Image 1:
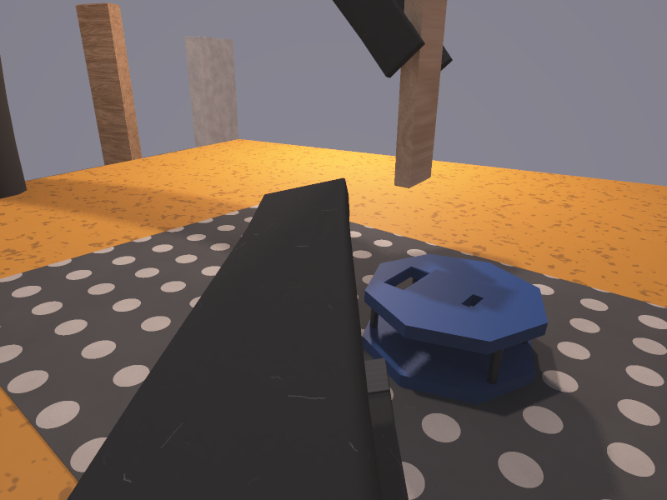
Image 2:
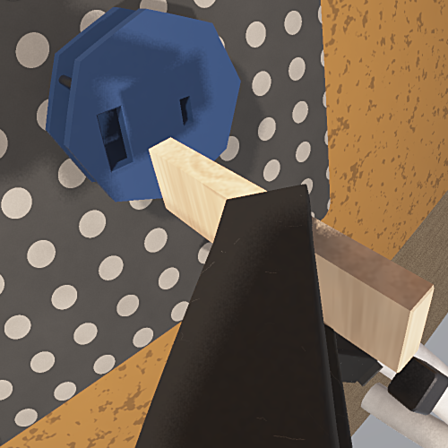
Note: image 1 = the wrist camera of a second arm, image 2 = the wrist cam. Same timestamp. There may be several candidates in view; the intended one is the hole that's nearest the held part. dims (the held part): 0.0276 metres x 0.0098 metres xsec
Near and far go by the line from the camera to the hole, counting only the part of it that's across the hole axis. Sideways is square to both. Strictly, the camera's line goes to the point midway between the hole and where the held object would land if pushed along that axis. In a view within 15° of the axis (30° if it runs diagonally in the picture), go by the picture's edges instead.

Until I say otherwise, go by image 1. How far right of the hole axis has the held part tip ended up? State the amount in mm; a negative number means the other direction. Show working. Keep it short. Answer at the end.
Tip at [412, 181], hole at [407, 277]
Gap along the axis ≈ 58.9 mm
Pushed straight in, it lands at [404, 272]
Its miss has a component of 4.0 px left
Scale that way ≈ 1.61 px/mm
Offset = 4.0 / 1.61 = 2.5 mm
=> -2.5
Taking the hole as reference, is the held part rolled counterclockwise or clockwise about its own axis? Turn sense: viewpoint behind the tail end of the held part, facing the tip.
Counterclockwise
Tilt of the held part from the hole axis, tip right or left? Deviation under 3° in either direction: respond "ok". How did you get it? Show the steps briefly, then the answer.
Tip at [412, 181]
50 mm back along its center line: [419, 91]
If it were straight, that would be at [421, 90]
The difference has a component of 2.1 px left
At about 1.88 px/mm, that's 2.1 / 1.88 = 1.1 mm
Its tail end leans asin(1.1 / 50) = 1° that way, so its tip points right
=> ok
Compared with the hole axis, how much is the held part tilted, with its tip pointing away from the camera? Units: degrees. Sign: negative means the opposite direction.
2
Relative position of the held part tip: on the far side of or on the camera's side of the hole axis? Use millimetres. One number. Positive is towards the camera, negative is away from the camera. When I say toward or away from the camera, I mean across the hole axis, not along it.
-6.9
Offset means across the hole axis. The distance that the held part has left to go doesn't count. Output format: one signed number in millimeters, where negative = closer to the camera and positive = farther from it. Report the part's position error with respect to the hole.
6.9
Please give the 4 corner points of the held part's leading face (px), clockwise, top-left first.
[395, 185], [416, 175], [429, 178], [409, 188]
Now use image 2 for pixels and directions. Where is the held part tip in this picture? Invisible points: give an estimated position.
[167, 173]
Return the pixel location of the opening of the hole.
[116, 139]
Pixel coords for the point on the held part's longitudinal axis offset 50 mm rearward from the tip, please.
[254, 230]
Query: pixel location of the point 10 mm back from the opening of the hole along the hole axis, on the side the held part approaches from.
[125, 145]
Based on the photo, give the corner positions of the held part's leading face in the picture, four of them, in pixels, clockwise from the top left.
[149, 149], [169, 138], [183, 195], [166, 206]
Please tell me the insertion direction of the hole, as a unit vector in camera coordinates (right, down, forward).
[-0.71, -0.37, 0.61]
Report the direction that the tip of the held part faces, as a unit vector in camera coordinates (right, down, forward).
[-0.71, -0.40, 0.58]
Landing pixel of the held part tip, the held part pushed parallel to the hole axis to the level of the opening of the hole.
[104, 135]
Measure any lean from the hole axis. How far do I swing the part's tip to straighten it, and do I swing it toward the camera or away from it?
2°, away from the camera
